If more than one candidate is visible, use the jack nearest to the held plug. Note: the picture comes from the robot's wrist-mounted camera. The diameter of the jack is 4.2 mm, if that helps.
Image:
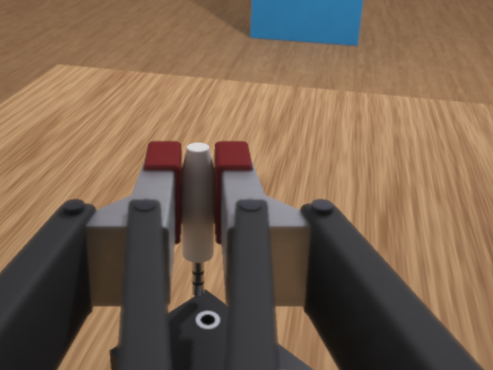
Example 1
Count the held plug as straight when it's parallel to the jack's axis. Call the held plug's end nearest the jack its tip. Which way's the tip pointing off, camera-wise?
Toward the camera.
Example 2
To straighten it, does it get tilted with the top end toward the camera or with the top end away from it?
Top toward
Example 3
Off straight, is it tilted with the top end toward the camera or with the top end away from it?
Top away
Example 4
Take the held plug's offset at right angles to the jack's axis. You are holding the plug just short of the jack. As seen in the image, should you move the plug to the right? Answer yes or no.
Yes
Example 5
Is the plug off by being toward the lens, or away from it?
Away from the lens, 7.5 mm.
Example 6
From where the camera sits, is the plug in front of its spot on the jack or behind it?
behind
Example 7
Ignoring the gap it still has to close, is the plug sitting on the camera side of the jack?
No
